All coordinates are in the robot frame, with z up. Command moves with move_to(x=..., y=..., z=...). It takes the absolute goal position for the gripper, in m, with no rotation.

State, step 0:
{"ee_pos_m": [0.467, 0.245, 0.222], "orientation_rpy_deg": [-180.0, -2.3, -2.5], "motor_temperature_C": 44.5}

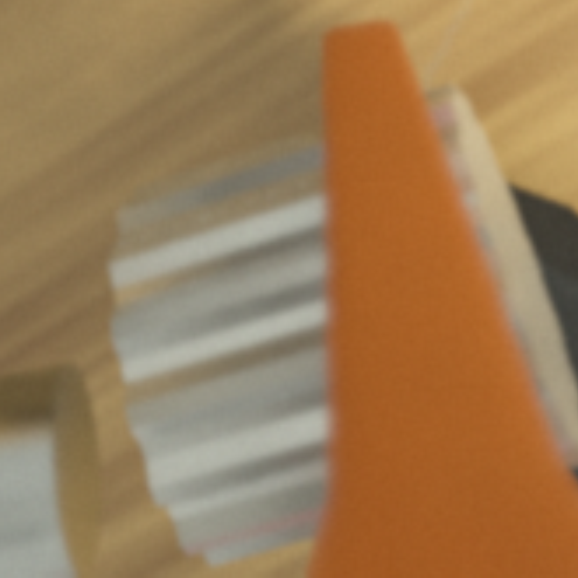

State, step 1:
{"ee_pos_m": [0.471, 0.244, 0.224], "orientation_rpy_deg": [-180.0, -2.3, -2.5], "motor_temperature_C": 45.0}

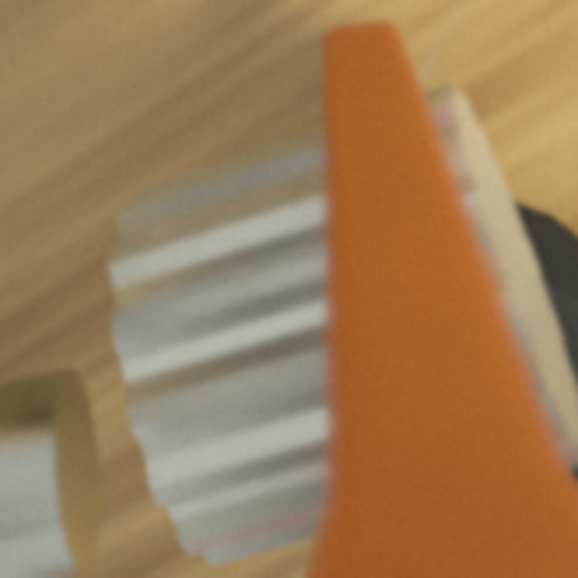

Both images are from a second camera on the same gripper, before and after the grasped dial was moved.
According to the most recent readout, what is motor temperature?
45.0 C
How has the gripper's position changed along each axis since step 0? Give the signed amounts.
[0.004, -0.001, 0.002]
